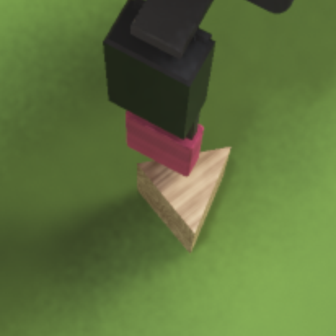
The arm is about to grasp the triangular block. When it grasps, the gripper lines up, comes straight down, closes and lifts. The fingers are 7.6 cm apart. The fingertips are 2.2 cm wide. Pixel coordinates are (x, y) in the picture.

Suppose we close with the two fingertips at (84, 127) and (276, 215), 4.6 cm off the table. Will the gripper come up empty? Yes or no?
Yes
